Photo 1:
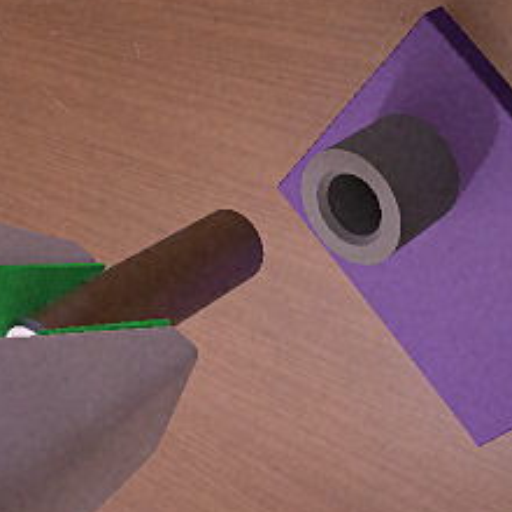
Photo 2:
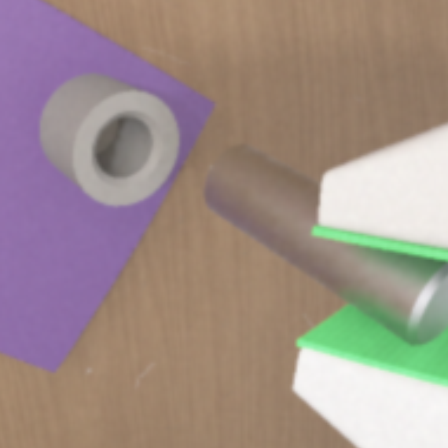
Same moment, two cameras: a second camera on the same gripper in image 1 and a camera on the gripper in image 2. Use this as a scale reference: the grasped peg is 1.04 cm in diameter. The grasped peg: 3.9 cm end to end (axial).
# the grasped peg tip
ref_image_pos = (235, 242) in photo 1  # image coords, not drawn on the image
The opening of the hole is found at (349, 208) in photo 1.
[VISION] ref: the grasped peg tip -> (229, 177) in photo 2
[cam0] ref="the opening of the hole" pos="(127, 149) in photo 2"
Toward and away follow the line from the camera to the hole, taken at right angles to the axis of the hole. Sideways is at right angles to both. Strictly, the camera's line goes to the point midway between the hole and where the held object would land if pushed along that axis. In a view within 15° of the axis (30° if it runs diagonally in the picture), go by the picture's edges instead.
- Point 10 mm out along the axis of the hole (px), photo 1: (308, 234)
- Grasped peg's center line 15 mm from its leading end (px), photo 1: (166, 283)
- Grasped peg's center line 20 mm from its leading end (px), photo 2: (329, 237)
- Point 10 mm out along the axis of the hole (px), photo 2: (154, 166)
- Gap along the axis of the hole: 24 mm
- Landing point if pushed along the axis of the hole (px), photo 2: (153, 135)
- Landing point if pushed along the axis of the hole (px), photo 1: (343, 177)
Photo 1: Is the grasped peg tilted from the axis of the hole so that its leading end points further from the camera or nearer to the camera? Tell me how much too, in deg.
10° further
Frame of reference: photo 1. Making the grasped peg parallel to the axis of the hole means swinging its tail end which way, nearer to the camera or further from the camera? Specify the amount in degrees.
10° further
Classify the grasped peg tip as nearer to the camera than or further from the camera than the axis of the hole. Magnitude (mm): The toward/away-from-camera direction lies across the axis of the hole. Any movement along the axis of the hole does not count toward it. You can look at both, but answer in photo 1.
2 mm nearer
